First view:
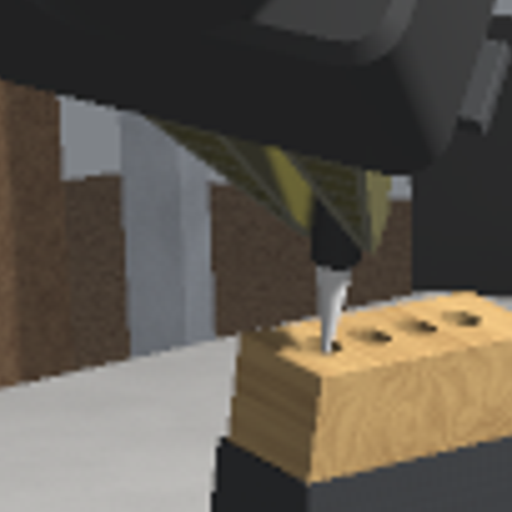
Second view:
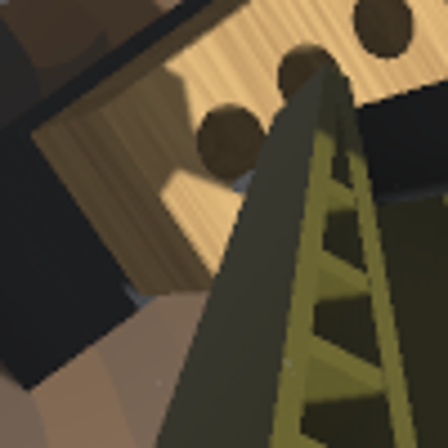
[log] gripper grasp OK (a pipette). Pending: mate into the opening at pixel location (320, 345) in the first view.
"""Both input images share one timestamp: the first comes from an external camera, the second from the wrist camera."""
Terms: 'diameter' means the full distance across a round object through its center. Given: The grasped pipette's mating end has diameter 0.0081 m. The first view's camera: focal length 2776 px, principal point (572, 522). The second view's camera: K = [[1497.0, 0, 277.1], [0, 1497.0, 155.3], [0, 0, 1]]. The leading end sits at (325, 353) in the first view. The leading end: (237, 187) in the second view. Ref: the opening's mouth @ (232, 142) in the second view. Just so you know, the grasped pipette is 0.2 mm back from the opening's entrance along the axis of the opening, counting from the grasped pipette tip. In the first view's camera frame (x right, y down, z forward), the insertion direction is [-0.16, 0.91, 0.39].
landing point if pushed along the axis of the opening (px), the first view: (325, 354)
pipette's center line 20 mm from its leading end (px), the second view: (311, 169)
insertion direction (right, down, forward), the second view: [-0.48, 0.11, 0.87]
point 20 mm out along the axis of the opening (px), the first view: (331, 261)
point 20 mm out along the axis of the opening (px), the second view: (310, 122)
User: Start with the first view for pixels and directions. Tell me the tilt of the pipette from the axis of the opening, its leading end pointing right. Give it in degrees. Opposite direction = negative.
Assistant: 2
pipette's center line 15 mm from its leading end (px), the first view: (331, 290)
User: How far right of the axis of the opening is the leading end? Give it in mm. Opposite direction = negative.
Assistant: 1.4
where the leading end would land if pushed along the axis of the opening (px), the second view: (236, 187)
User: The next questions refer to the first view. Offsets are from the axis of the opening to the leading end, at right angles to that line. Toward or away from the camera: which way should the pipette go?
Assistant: Away from the camera
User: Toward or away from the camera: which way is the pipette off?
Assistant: Toward the camera
